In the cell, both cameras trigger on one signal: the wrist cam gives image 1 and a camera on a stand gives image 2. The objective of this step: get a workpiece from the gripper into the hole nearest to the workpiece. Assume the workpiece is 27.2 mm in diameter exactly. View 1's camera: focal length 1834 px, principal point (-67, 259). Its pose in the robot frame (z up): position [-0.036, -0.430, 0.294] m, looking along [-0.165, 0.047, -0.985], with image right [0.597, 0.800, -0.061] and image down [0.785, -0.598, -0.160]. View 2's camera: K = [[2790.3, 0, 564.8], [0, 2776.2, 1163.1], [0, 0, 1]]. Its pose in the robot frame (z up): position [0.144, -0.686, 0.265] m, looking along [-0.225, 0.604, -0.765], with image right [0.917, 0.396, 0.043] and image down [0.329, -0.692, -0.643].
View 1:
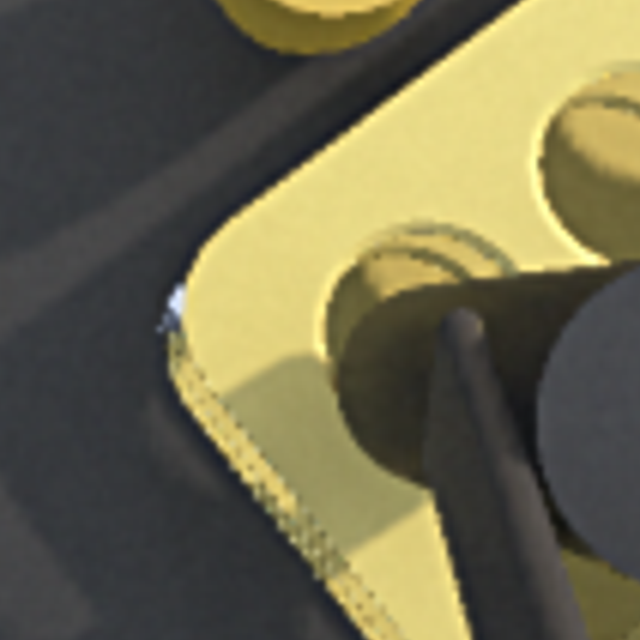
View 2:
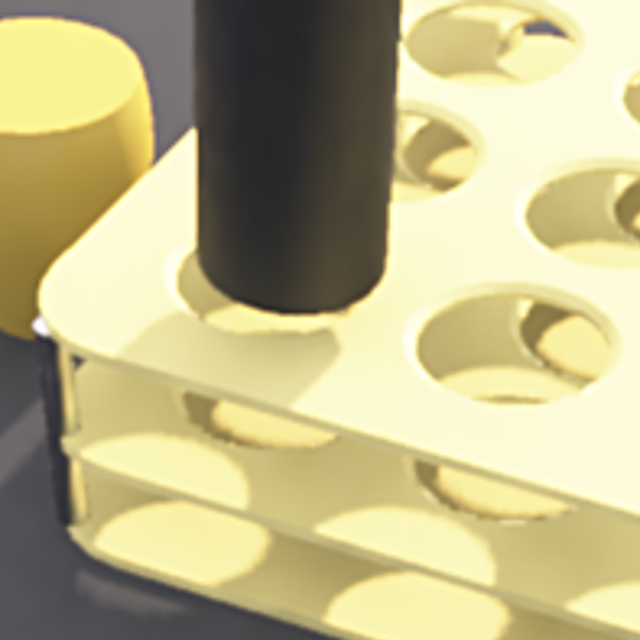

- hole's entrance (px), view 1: (427, 331)
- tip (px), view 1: (438, 384)
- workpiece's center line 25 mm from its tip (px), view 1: (483, 391)
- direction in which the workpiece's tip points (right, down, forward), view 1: [0.06, 0.04, 1.00]
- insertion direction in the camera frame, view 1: [0.06, 0.16, 0.99]
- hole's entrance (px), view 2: (271, 273)
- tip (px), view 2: (292, 253)
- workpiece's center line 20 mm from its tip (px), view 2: (295, 132)
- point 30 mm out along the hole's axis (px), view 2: (263, 78)
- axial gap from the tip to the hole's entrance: 7.8 mm
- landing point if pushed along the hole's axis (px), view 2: (294, 302)
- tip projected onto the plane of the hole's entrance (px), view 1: (427, 390)
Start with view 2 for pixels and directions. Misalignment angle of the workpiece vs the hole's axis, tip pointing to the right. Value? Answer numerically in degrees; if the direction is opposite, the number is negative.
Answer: -3
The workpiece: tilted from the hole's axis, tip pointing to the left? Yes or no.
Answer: yes
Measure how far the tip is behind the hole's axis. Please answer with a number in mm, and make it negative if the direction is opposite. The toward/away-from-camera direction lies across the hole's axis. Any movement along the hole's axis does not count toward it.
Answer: -7.5
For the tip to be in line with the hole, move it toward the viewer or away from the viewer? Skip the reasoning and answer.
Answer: away
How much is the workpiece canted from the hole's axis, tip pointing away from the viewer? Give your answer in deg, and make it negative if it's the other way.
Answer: 6
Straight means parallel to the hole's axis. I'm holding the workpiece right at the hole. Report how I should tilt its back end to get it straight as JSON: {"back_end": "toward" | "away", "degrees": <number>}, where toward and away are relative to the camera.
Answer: {"back_end": "away", "degrees": 6}
